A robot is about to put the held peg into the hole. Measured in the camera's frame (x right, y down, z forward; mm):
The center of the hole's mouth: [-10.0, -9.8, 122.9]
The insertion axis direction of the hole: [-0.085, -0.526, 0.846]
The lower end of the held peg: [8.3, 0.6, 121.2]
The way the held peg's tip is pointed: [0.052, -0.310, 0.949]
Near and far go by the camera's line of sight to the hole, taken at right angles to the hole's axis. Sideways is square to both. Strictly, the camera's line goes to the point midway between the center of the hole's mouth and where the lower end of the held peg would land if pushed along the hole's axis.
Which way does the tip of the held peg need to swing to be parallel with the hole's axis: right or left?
left
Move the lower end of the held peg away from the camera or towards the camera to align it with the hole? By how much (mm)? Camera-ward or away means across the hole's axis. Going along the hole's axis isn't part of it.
towards, 10.3 mm
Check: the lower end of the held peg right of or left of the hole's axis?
right
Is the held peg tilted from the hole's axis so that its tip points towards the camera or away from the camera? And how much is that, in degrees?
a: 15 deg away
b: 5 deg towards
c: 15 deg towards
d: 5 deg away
a
